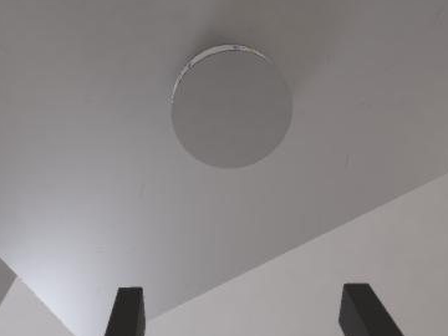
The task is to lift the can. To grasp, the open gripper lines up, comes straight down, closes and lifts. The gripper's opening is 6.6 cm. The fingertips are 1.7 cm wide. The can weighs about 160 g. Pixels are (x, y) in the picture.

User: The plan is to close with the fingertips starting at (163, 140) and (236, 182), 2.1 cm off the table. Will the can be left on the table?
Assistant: Yes
